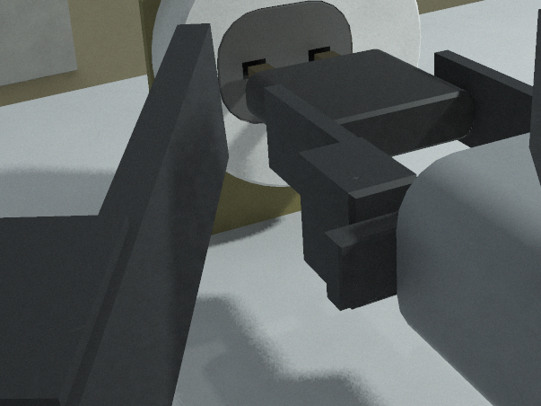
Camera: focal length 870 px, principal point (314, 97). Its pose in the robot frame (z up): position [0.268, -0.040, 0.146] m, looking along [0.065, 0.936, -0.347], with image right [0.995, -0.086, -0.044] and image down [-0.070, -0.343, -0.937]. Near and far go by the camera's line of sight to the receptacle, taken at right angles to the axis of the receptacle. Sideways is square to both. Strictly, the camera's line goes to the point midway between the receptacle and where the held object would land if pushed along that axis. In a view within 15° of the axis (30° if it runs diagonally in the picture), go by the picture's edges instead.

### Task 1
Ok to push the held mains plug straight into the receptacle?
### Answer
Yes. It's lined up and straight, so push it straight in.

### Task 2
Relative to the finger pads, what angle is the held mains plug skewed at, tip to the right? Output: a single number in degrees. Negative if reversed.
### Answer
0

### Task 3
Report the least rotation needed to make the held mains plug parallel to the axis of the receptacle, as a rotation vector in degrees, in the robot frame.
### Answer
[0, 0, 0]

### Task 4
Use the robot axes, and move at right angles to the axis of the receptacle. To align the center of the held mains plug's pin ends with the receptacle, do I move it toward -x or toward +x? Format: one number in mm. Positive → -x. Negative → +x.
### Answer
-0.3

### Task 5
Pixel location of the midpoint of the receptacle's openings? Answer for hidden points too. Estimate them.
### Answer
(287, 62)

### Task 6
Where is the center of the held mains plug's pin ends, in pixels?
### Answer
(290, 64)

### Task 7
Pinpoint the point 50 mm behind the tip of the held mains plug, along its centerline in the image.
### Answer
(374, 115)

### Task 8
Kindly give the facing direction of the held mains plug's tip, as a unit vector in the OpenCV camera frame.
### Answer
[-0.45, -0.29, 0.85]

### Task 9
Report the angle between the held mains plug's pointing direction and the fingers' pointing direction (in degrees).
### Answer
0°

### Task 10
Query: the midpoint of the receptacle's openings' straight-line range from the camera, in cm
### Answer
26.7 cm

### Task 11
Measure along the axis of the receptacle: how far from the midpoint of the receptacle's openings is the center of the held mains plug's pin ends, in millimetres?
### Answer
3.0 mm

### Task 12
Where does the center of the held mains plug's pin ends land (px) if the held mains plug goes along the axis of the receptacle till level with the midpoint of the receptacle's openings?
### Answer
(286, 61)
